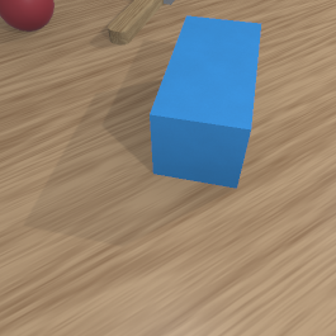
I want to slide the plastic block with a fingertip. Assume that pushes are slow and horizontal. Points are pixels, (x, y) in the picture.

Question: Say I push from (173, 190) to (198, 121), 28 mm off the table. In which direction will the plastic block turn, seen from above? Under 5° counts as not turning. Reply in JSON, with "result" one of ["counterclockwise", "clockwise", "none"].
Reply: {"result": "none"}
